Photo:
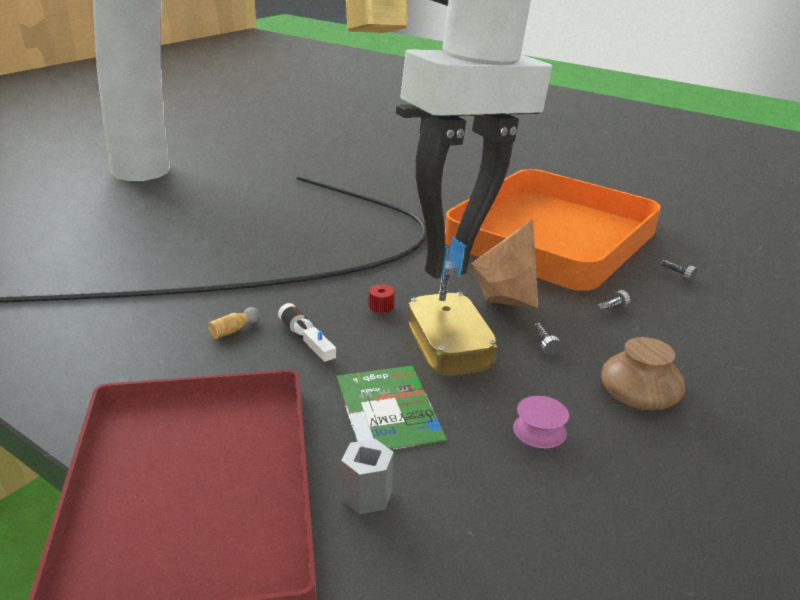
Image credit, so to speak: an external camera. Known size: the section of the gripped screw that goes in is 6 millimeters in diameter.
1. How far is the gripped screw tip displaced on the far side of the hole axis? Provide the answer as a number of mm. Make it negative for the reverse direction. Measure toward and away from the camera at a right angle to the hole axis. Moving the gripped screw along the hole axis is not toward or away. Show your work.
Tip at (442, 299), hole at (446, 308)
Gap along the axis ≈ 4.6 mm
Pushed straight in, it lands at (441, 304)
Its miss has a component of 3.5 px away from the camera
Scale that way ≈ 0.66 px/mm
Offset = 3.5 / 0.66 = 5.3 mm
So: 5.3

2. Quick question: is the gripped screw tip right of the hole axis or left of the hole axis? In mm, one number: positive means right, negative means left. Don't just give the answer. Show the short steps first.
Tip at (442, 299), hole at (446, 308)
Gap along the axis ≈ 4.6 mm
Pushed straight in, it lands at (441, 304)
Its miss has a component of 5.1 px left
Scale that way ≈ 1.28 px/mm
Offset = 5.1 / 1.28 = 4.0 mm
So: -4.0
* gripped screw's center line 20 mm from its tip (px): (445, 276)
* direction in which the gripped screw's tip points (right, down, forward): [-0.11, 0.88, 0.47]
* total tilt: 6°
